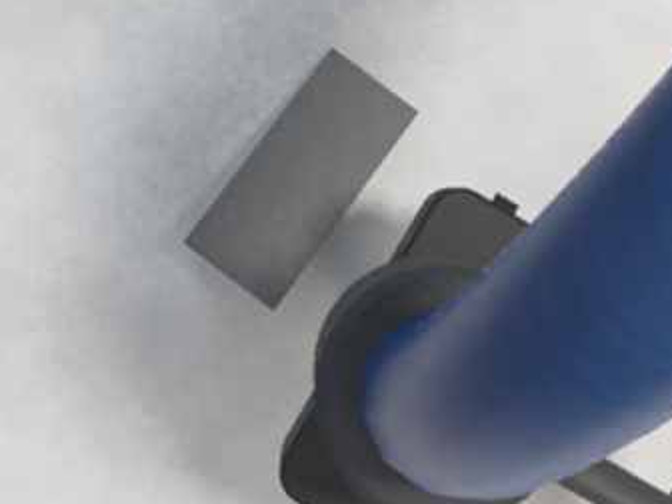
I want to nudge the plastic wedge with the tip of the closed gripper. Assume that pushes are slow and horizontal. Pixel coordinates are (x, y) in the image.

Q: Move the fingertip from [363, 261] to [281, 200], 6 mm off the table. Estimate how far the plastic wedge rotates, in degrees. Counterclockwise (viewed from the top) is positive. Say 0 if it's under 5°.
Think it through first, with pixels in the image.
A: In the image, it goes mostly left.
The center of mass is at [283, 202].
The push's line passes through the center of mass.
Pushing left, through the center of mass, slides it with almost no turn.
Answer: 0
